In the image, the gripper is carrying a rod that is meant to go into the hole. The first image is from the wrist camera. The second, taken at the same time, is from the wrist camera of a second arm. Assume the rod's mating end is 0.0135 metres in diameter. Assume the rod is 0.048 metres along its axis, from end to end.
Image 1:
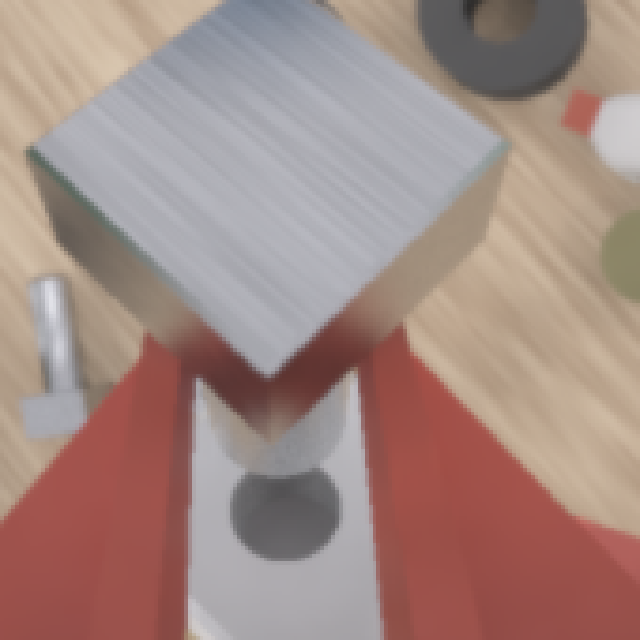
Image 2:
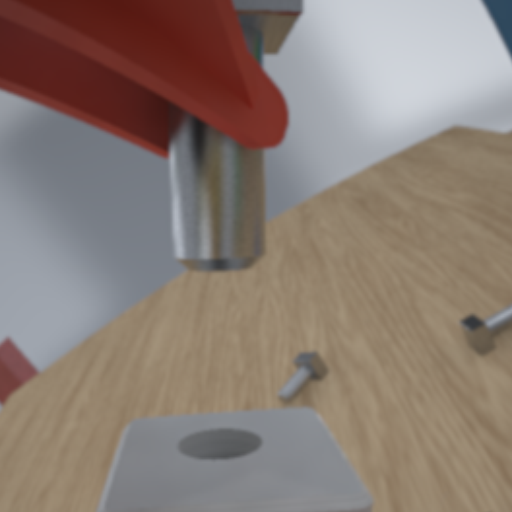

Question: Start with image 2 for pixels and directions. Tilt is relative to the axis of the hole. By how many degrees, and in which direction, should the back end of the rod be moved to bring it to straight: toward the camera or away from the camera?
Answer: 3°, away from the camera

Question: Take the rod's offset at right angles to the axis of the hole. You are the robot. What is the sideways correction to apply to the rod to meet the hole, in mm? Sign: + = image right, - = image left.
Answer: -1.5 mm

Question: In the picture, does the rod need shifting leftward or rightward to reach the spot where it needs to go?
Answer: It needs shifting leftward.

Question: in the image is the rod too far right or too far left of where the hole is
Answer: too far right
